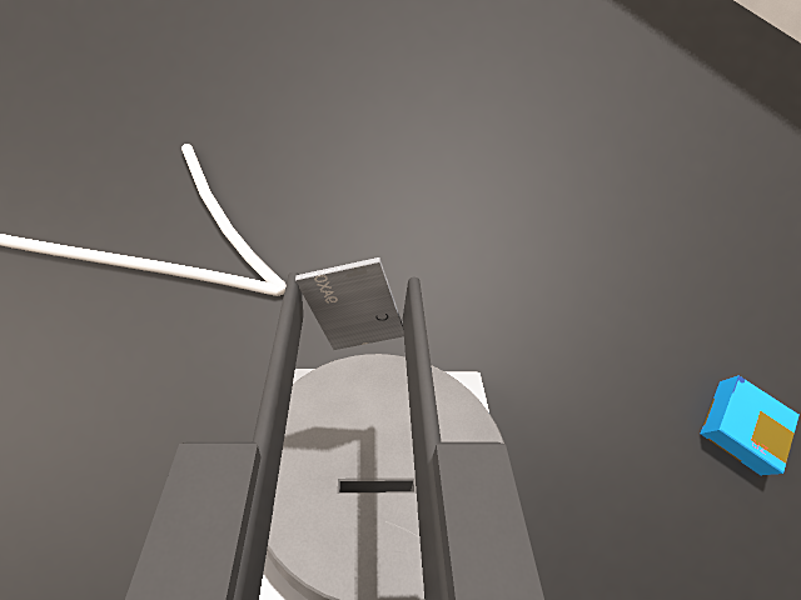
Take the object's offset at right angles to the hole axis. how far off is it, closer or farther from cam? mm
farther, 27.7 mm
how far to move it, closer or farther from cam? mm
closer, 27.7 mm
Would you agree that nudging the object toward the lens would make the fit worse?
No
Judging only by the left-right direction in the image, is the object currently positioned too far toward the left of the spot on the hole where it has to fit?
Yes
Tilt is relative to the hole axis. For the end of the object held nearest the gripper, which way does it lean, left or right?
left
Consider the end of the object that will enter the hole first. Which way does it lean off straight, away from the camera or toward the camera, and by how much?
Away from the camera, 3°
